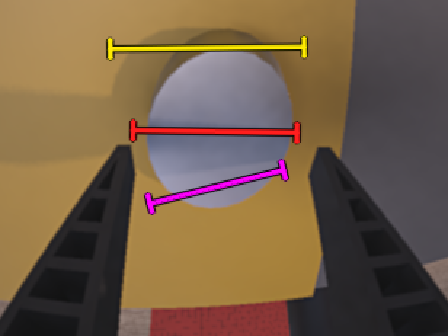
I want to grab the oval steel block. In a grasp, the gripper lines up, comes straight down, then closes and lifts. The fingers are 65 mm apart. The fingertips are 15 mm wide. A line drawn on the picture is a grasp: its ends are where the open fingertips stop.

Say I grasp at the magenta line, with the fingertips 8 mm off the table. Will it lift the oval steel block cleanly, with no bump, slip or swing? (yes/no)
no
